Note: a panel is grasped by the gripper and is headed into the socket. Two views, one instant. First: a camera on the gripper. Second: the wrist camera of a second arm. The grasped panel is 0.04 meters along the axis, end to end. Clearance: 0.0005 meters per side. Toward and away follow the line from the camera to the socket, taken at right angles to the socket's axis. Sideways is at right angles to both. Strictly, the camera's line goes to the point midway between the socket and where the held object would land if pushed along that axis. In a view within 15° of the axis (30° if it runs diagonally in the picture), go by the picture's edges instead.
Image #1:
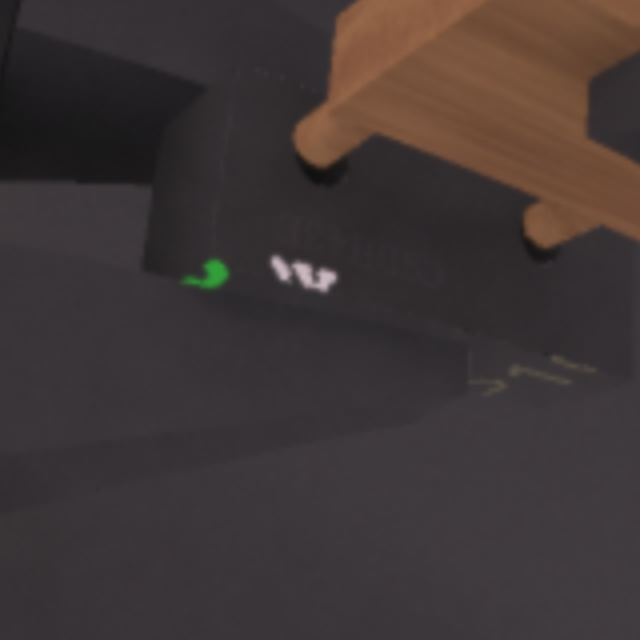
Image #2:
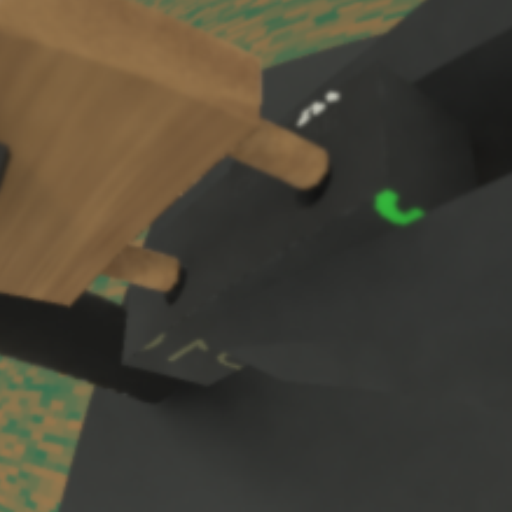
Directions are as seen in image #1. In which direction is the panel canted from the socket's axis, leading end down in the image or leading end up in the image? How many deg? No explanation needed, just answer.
2° down
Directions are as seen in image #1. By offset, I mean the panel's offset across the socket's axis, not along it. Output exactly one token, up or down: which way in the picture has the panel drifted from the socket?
up
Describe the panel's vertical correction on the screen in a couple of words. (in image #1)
Move it down
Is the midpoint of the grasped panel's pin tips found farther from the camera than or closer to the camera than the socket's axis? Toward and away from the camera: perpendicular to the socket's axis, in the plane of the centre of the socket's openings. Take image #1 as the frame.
Closer
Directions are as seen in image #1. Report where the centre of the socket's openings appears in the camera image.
(440, 199)
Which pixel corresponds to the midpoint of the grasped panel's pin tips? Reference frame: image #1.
(433, 187)
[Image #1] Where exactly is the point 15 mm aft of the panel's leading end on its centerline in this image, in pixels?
(527, 134)
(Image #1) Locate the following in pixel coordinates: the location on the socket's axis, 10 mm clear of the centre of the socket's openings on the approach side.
(500, 169)
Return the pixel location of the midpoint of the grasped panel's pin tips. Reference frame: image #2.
(234, 227)
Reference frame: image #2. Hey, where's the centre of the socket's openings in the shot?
(234, 239)
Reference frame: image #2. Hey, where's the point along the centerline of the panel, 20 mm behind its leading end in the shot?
(94, 180)
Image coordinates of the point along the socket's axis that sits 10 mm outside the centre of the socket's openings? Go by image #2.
(170, 214)
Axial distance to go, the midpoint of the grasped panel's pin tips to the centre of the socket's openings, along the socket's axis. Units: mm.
2 mm
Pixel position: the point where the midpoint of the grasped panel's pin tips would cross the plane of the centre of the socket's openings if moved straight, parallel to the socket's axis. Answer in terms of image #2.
(245, 232)
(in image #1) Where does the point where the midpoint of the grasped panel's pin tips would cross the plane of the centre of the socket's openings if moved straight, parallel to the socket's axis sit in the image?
(423, 192)
